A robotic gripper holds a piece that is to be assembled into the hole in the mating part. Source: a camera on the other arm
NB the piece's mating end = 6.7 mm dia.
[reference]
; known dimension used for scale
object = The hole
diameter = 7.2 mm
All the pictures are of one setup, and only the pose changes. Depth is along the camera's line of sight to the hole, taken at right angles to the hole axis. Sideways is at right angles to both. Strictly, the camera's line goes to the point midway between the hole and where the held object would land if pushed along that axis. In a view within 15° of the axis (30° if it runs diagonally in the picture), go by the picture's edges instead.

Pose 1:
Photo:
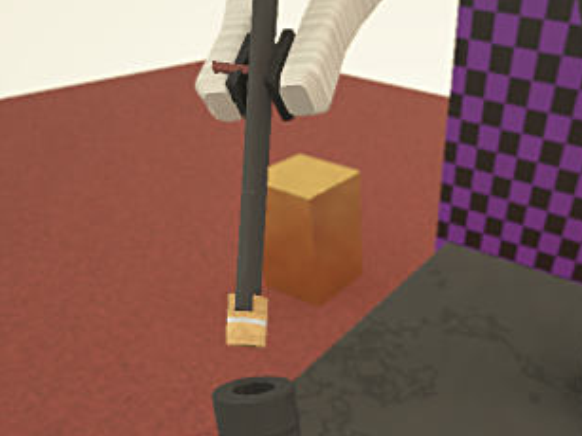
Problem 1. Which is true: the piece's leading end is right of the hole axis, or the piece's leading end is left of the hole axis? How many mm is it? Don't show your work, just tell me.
0 mm
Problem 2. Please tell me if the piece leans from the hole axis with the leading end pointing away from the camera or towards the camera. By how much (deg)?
17 degrees towards
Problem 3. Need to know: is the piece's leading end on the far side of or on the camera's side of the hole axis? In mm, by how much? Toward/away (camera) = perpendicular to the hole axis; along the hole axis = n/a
4 mm to the far side
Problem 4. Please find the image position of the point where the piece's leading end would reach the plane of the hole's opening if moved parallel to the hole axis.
x=250, y=381

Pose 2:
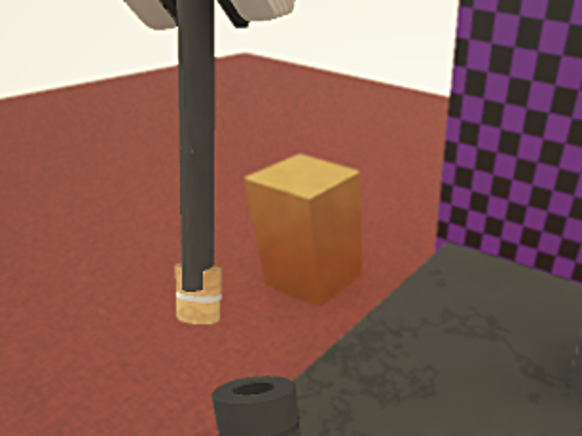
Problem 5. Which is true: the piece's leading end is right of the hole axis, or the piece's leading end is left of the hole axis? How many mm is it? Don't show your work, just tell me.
7 mm left
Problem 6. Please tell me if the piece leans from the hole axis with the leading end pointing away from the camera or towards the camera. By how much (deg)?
6 degrees away
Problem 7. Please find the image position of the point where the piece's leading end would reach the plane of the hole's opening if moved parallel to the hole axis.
x=210, y=387

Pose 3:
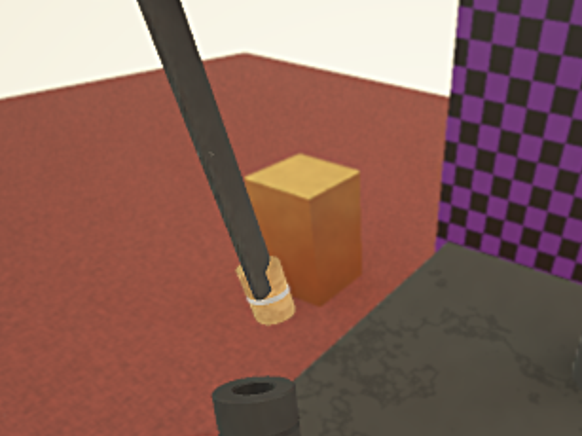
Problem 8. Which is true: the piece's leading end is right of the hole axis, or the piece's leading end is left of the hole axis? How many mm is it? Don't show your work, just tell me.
5 mm right
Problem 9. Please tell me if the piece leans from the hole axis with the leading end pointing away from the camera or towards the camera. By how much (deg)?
18 degrees away
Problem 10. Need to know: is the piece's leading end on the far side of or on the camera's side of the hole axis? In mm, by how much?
3 mm to the camera's side
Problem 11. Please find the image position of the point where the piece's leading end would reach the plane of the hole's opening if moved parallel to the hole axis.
x=284, y=389

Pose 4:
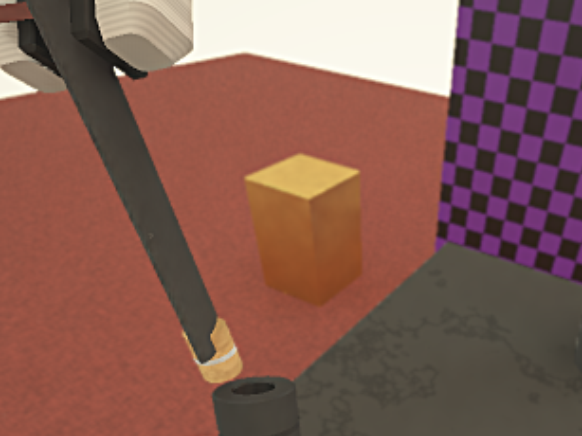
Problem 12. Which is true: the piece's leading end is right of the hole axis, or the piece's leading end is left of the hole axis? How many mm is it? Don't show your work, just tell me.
5 mm left
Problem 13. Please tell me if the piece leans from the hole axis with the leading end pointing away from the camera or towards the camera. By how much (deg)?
16 degrees away
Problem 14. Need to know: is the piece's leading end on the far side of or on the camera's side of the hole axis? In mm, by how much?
0 mm
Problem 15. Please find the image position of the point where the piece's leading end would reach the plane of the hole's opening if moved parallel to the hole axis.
x=226, y=391

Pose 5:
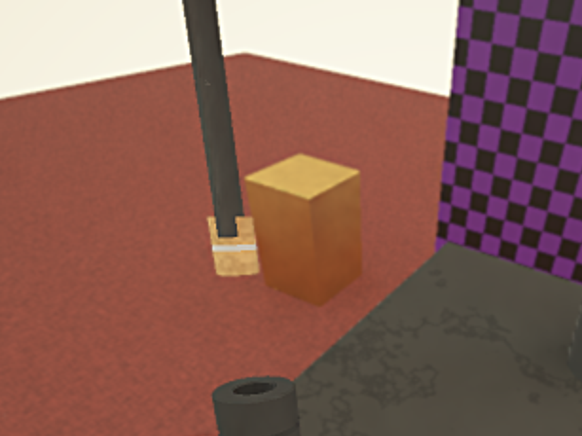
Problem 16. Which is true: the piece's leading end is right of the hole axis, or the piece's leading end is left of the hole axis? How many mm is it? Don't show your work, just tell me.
0 mm
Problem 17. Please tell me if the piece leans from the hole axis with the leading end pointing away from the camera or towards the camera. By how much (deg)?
0 degrees
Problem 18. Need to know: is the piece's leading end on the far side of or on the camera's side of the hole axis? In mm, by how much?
0 mm
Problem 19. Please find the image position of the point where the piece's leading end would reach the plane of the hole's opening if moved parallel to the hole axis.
x=254, y=387
